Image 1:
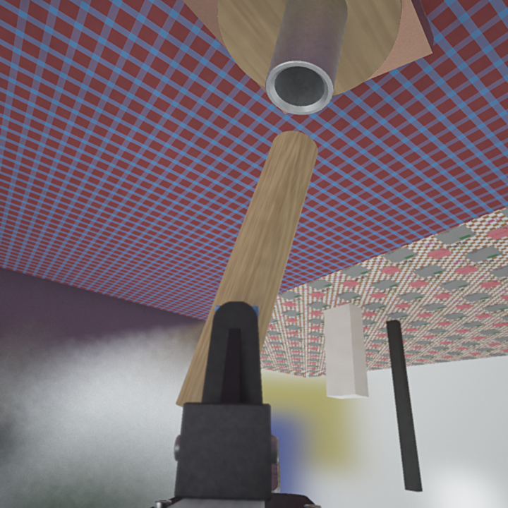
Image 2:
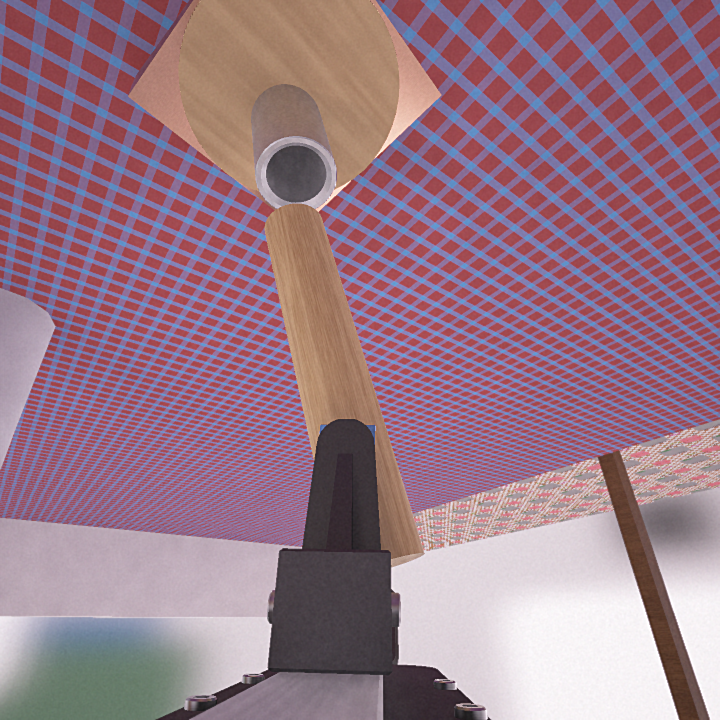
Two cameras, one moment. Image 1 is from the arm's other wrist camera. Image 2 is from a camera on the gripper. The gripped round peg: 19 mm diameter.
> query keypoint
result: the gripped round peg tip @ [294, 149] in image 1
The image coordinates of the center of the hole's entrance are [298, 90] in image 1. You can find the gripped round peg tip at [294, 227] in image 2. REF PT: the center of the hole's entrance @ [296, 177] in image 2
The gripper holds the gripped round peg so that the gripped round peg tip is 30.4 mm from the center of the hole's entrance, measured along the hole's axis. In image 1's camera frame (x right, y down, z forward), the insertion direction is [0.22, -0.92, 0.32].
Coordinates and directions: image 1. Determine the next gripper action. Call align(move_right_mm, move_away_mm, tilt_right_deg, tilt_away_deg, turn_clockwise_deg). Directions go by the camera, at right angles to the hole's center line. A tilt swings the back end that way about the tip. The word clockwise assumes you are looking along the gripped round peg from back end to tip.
align(-3.9, 0.2, 5, 9, 0)
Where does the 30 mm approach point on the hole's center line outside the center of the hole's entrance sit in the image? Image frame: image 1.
[285, 147]
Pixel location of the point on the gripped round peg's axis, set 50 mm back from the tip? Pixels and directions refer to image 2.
[327, 355]
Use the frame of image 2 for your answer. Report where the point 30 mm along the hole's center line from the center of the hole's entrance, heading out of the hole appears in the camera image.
[305, 224]
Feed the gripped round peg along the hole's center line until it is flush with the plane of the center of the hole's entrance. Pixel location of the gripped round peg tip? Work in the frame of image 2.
[286, 179]
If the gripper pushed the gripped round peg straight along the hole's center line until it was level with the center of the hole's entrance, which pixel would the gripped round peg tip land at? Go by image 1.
[307, 92]
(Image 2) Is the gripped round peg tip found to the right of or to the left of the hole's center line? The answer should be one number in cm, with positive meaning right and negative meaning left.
-0.4
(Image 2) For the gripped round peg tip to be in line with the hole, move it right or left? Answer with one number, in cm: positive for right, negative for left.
0.4
